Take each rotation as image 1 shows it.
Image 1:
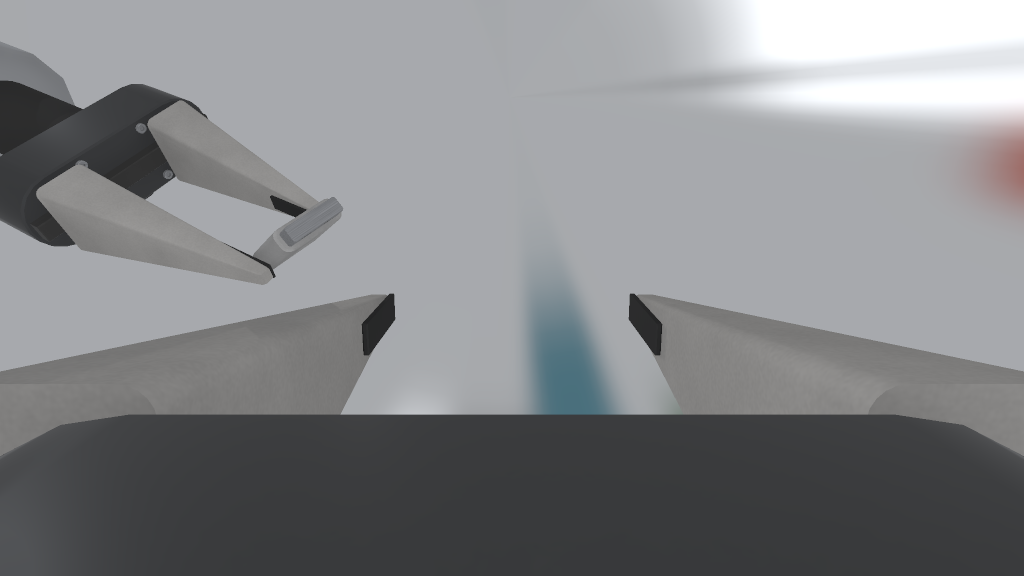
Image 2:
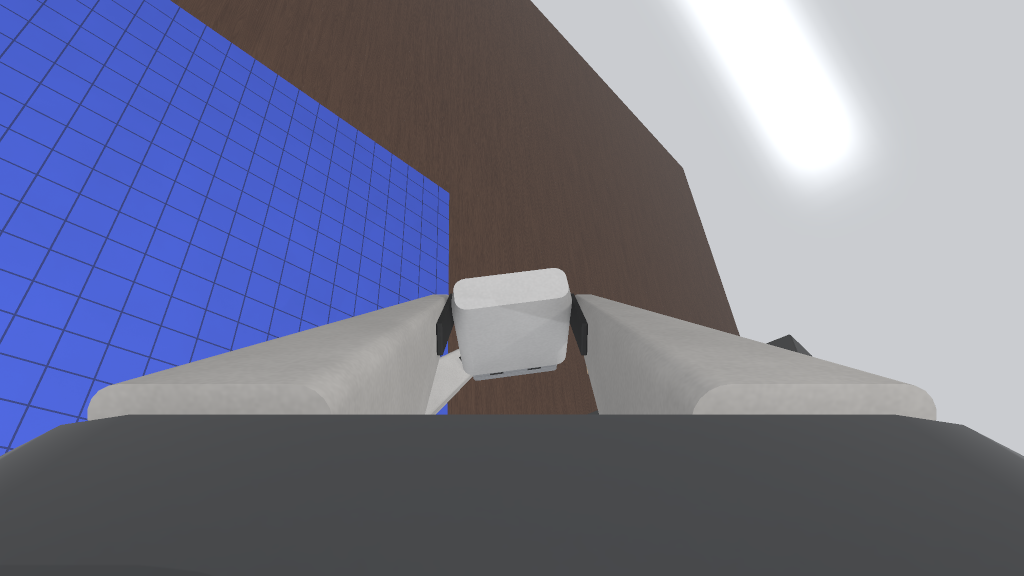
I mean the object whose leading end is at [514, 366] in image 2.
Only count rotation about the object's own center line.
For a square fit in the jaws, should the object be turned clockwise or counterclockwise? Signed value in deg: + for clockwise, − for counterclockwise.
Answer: -8
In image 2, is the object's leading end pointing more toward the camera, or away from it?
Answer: away
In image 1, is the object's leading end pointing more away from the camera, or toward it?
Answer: toward
